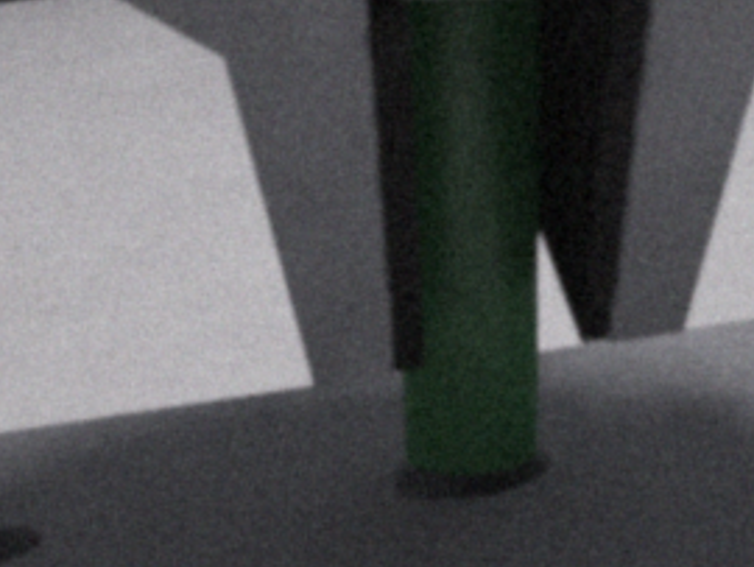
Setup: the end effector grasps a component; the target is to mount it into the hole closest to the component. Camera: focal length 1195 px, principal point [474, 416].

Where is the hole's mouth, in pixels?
[470, 469]
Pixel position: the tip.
[472, 455]
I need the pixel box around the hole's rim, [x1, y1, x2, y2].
[396, 444, 543, 496]
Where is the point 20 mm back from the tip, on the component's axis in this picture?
[467, 213]
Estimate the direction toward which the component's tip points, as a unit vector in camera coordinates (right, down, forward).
[0.01, 0.91, 0.42]
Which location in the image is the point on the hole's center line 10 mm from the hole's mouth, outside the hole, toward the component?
[458, 357]
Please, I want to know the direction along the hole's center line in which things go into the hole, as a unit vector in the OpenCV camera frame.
[0.09, 0.90, 0.43]
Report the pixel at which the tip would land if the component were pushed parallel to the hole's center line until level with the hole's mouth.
[473, 473]
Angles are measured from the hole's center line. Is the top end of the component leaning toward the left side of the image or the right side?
Right side
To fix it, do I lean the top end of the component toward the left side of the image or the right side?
Left side
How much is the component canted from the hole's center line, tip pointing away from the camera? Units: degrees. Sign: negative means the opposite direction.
-1
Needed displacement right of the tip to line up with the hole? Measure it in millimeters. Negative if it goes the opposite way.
-0.3
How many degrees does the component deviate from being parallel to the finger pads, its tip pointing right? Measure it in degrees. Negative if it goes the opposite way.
-4
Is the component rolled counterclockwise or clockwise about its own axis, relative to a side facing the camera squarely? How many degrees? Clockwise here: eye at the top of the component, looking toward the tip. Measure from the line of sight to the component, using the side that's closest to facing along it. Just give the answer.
10° counterclockwise
